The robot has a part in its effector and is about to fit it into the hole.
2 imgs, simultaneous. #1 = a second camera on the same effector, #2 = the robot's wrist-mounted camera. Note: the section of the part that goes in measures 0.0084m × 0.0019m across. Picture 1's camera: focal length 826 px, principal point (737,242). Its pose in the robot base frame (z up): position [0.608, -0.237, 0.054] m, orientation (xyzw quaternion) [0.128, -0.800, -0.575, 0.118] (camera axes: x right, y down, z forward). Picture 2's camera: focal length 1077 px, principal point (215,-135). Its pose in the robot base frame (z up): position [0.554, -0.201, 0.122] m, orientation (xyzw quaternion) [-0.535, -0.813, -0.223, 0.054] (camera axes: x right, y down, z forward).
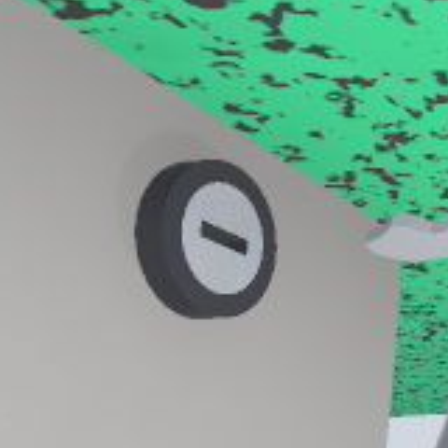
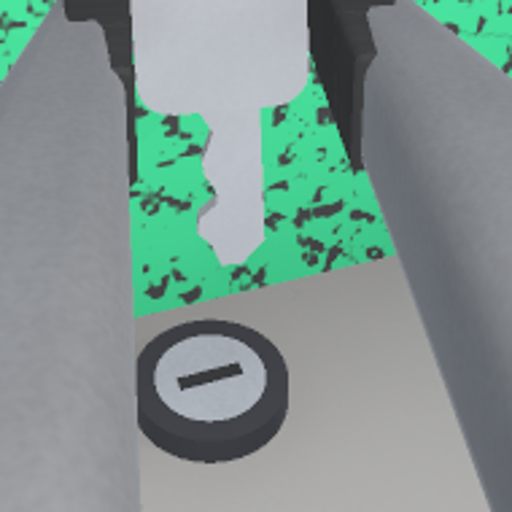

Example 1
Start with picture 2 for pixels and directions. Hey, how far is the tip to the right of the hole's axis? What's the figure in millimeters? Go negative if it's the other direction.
3

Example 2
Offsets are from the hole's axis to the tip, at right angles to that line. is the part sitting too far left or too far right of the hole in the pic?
too far right

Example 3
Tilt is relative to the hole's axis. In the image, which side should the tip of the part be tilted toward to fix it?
Left

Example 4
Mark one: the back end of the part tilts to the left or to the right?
left

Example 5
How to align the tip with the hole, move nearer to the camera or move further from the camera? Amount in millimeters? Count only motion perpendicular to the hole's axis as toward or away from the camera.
0 mm

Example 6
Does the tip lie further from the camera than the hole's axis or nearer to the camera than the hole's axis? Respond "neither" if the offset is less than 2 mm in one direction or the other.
neither

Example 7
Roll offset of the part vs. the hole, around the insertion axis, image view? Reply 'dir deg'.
cw 13

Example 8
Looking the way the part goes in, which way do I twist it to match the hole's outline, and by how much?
Counterclockwise, 13°
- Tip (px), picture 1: (371,242)
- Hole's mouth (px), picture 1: (224,238)
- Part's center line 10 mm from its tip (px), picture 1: (445,232)
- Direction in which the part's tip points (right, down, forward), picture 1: [-0.99, 0.13, 0.11]
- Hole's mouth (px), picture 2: (210,376)
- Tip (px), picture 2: (230,259)
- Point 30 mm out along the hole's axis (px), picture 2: (210,178)
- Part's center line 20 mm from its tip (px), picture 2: (223,115)
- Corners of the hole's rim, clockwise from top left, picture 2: (176,378), (238,362), (244,373), (181,390)
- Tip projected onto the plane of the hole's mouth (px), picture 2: (230,379)
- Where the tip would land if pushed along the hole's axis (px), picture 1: (235,253)
